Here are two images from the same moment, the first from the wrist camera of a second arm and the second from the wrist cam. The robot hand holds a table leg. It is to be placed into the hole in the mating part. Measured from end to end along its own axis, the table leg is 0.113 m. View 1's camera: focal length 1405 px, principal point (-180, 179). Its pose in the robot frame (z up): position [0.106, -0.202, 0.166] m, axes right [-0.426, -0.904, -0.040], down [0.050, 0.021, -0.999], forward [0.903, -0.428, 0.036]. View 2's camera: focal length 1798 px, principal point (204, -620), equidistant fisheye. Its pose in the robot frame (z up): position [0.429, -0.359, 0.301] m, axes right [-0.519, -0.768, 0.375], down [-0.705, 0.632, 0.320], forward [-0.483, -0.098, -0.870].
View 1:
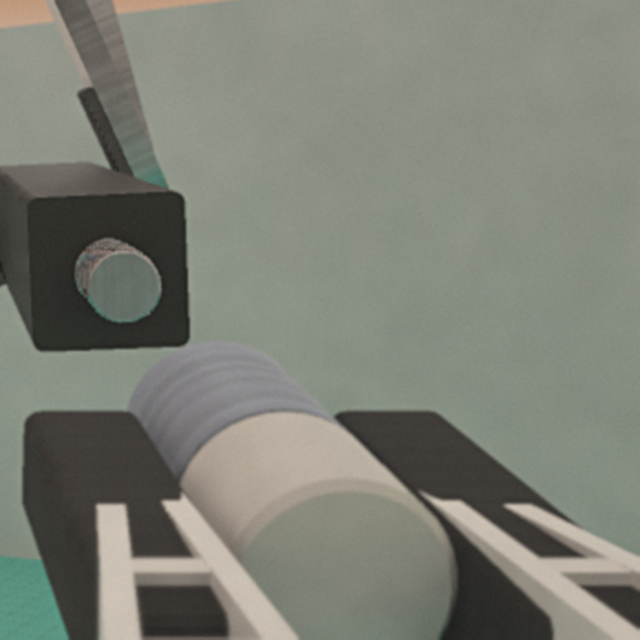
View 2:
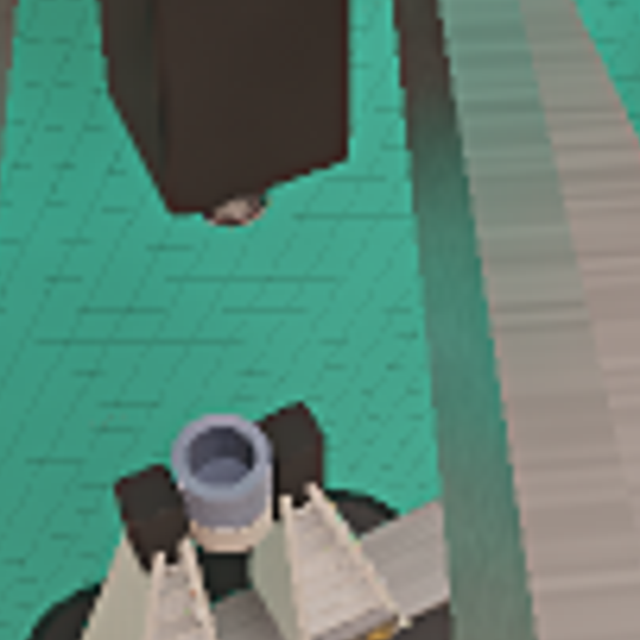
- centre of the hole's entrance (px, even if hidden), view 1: (213, 426)
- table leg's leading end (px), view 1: (124, 286)
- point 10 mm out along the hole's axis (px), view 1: (183, 387)
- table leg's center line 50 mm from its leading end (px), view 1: (80, 246)
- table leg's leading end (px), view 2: (230, 198)
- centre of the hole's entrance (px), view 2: (220, 456)
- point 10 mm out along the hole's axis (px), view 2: (218, 434)
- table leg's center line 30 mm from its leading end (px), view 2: (221, 42)
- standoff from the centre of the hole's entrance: 70 mm
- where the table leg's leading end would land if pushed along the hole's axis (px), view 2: (247, 402)
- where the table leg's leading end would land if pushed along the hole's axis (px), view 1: (300, 501)
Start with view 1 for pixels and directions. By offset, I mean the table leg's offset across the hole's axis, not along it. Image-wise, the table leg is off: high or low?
Low
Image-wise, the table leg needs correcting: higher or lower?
Higher
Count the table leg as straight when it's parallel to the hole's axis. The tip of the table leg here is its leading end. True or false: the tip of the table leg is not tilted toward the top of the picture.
False
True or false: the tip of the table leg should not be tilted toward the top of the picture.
True
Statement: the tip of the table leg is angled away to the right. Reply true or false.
false
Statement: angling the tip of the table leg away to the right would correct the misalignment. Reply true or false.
true
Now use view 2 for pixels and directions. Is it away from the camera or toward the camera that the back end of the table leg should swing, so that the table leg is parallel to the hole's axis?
toward
